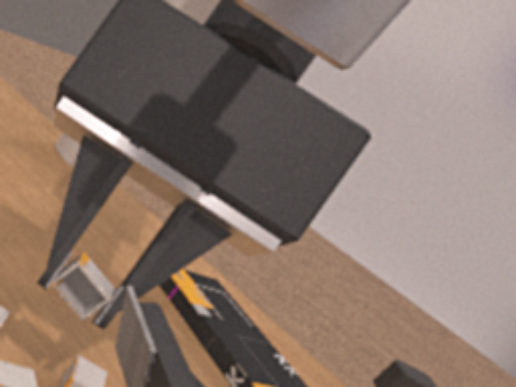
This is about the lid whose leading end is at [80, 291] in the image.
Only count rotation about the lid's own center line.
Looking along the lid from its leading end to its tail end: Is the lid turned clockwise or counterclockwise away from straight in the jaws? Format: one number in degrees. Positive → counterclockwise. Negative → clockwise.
-16
